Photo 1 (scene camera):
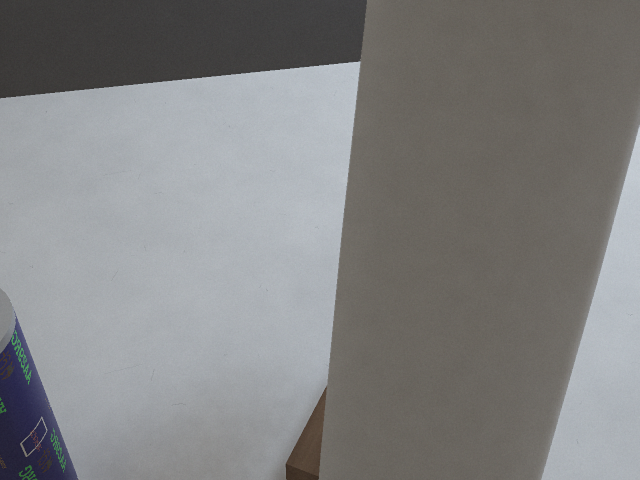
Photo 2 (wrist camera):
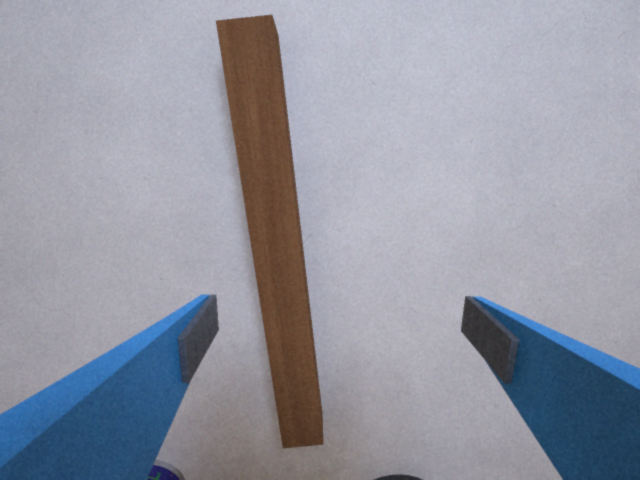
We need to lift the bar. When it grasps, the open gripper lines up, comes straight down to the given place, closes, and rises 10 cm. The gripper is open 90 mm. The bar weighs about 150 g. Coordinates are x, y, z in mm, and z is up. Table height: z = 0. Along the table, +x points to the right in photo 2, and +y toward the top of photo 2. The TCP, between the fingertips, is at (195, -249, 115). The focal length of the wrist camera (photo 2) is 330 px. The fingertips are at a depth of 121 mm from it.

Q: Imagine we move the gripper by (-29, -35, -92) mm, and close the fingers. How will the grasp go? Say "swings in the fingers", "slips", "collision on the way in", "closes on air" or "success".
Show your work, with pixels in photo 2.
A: Open fingertips: (217, 297) and (353, 297)
Their height above the table: 23 mm
Way in: clear.
The fingers overlap it by 6 mm from their tips.
Width at the pads: 31 mm
Once gripped, the pads press on it about 5° from head-on.
Weight: about 150 g
Center of mass: (280, 260), 23 mm horizontally from the middle of where it's gripped
The pads can hold that.
Answer: success
